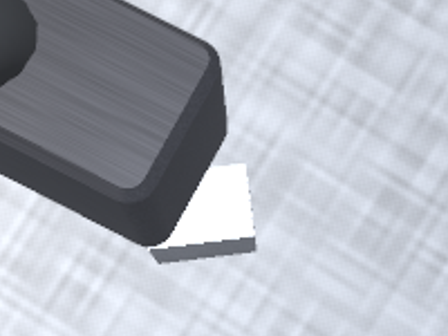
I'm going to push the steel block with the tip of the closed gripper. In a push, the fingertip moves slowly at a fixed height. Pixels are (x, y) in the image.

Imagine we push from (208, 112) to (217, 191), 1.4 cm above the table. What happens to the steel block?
It slides, and turns clockwise by about 35° (seen from above).
